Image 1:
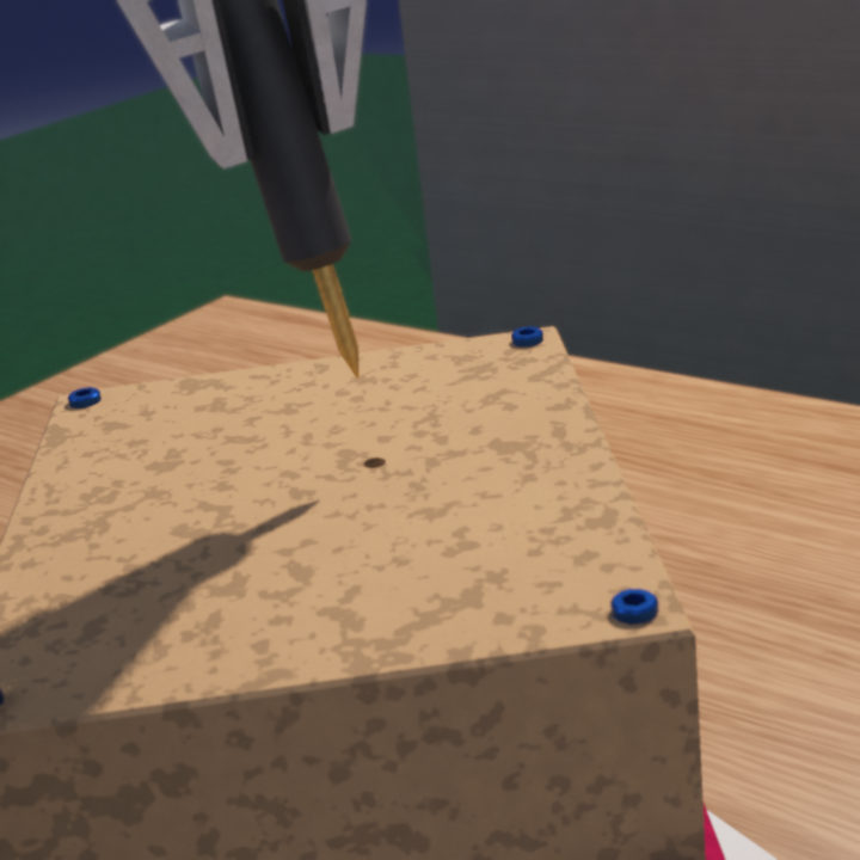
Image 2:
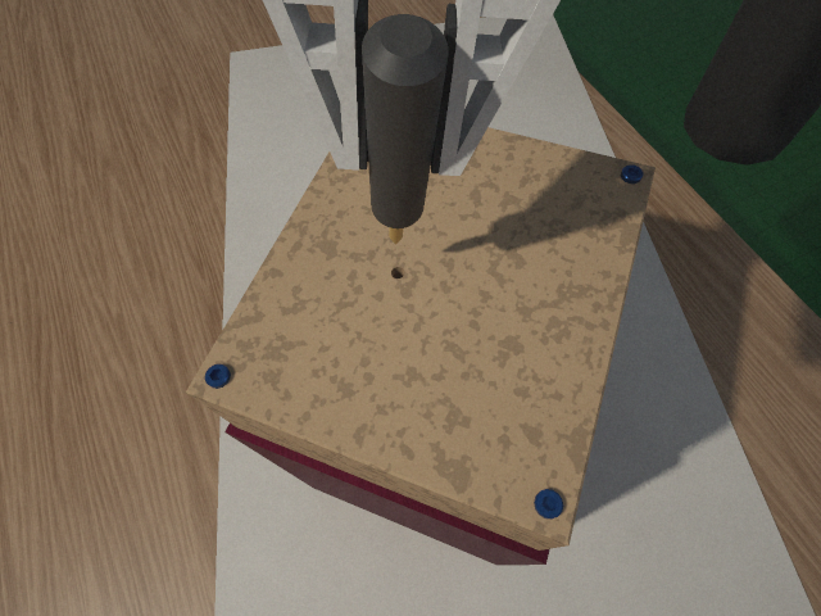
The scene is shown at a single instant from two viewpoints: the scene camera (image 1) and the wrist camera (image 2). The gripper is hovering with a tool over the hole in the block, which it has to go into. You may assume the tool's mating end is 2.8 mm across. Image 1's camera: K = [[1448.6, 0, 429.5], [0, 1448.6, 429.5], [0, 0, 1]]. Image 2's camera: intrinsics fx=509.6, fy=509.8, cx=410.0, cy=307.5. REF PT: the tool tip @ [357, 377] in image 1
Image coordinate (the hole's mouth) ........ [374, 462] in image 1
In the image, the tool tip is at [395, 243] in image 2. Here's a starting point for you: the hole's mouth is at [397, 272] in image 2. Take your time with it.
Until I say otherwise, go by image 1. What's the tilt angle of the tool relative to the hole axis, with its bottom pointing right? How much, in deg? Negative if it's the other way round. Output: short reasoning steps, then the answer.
Bottom at [357, 377]
50 mm back along its center line: [242, 14]
If it were straight, that would be at [302, 5]
The difference has a component of 62.6 px left
At about 7.98 px/mm, that's 62.6 / 7.98 = 7.8 mm
Its top leans asin(7.8 / 50) = 9° that way, so its bottom points right
Final answer: +9
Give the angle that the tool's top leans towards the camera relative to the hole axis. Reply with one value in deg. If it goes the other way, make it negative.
-9
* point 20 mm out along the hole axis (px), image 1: [355, 331]
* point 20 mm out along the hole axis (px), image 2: [390, 222]
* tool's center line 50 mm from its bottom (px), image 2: [403, 84]
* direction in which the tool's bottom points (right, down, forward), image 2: [-0.05, 0.26, 0.96]
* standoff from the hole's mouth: 13.1 mm
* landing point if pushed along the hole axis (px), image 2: [399, 274]
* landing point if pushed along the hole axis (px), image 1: [370, 462]
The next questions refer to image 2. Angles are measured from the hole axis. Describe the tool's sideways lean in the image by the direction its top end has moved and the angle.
Right, 4°
